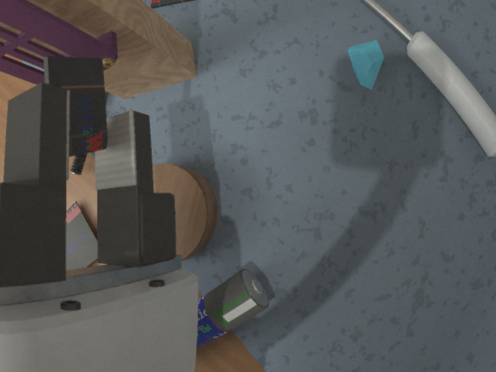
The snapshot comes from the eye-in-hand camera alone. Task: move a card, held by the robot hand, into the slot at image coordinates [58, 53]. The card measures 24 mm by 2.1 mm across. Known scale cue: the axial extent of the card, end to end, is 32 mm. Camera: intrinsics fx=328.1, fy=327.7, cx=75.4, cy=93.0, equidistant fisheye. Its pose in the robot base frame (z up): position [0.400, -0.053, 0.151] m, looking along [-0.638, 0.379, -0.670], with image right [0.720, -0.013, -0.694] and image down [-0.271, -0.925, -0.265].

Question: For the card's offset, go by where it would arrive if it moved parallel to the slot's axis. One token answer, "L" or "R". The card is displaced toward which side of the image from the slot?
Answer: R
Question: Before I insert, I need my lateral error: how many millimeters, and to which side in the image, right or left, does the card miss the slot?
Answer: 6 mm, right
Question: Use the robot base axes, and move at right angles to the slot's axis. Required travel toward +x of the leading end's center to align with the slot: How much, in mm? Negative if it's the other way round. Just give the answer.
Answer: -8
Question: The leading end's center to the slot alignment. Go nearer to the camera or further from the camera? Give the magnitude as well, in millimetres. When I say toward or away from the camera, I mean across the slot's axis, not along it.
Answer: Further, 5 mm
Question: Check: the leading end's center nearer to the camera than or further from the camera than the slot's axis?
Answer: Nearer
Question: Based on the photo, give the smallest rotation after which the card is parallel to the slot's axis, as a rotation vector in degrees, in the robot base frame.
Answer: [-17, 0, 12]
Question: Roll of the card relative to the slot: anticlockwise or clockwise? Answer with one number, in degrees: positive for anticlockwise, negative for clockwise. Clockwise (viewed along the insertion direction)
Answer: 6
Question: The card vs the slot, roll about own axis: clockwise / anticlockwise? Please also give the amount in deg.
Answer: Anticlockwise, 6°
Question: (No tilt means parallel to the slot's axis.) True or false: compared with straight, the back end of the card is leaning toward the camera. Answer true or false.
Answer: false
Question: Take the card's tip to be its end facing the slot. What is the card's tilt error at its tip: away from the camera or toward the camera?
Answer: The tip is off by 20° toward the camera.
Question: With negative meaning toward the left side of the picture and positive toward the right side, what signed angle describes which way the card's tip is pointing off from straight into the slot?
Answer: -4°
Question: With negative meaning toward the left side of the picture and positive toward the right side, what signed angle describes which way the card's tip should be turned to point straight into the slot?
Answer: +4°
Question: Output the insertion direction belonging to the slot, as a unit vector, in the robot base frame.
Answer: [0.02, 1.00, 0.00]
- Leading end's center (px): [74, 57]
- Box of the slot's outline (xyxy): [25, 37, 88, 67]
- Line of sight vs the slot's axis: 62°
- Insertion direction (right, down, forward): [0.00, -0.93, 0.37]
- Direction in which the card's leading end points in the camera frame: [-0.06, -1.00, 0.02]
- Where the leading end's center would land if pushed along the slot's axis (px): [74, 46]
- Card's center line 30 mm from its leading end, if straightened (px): [74, 147]
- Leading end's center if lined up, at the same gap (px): [58, 64]
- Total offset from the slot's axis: 8 mm
